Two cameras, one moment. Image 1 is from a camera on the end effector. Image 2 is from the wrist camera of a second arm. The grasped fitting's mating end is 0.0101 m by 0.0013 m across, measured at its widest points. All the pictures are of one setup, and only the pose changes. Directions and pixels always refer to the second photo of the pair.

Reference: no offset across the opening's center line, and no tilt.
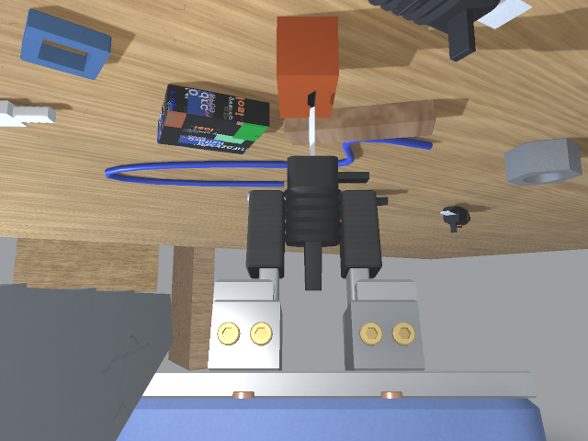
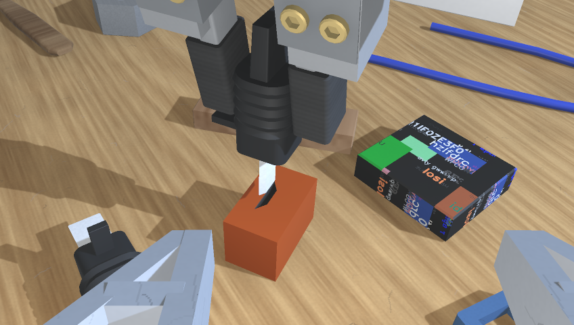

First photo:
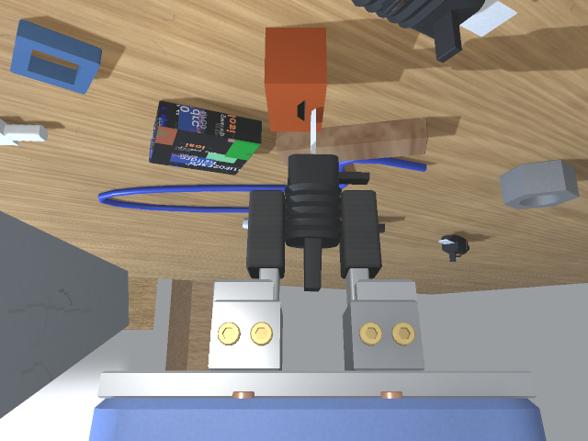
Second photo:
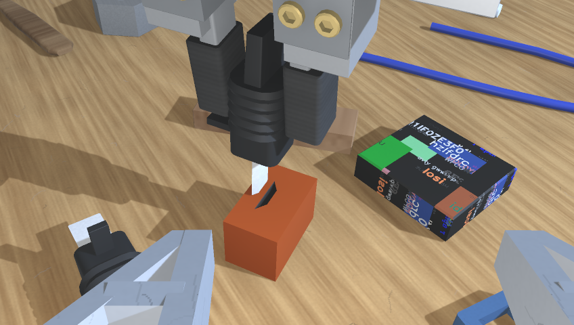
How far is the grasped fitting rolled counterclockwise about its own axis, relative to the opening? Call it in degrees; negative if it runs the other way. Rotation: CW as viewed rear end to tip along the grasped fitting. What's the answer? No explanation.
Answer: 0
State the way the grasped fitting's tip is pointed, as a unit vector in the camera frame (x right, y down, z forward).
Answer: [-0.05, 0.75, 0.66]
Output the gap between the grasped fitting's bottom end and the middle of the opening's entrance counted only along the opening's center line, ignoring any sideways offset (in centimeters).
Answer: 0.0 cm

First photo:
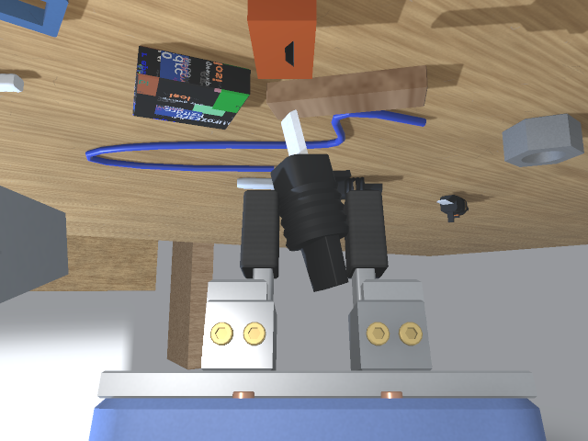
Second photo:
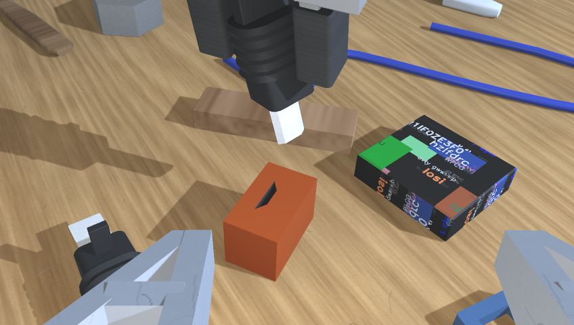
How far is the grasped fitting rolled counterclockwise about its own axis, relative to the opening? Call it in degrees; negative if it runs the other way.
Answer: -30
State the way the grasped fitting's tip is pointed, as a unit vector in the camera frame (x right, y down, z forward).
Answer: [0.20, 0.77, 0.61]
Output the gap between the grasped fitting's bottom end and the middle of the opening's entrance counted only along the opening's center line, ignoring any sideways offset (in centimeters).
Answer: 1.3 cm

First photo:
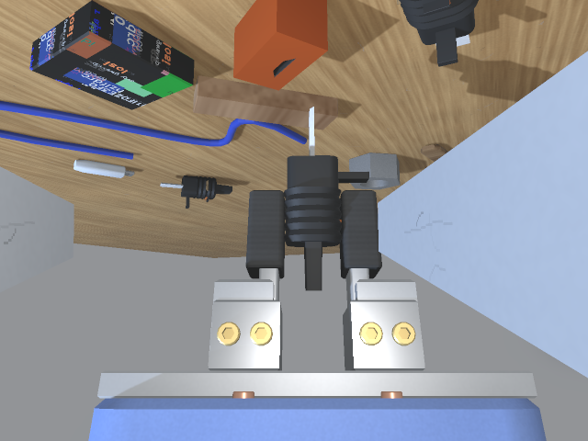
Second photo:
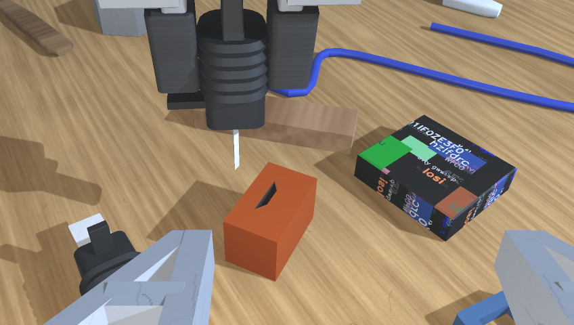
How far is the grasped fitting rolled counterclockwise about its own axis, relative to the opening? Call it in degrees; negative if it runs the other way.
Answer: 32
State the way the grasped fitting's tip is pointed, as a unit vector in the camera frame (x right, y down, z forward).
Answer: [-0.03, 0.75, 0.66]
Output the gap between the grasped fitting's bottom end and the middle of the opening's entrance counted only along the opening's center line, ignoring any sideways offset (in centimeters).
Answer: 1.5 cm
